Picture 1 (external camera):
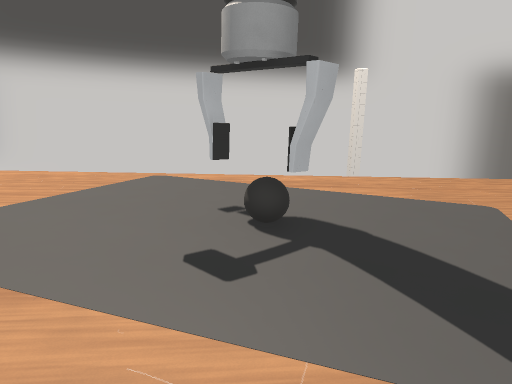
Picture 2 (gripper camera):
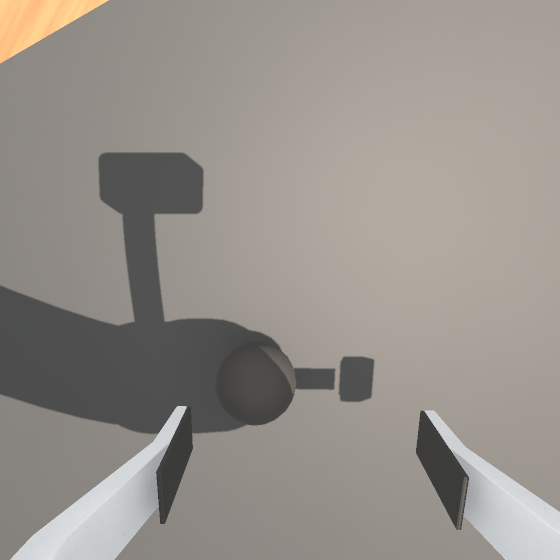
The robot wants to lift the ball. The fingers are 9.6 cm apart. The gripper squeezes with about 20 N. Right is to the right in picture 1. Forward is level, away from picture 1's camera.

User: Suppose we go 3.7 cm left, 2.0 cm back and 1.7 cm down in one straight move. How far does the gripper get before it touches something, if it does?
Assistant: All the way
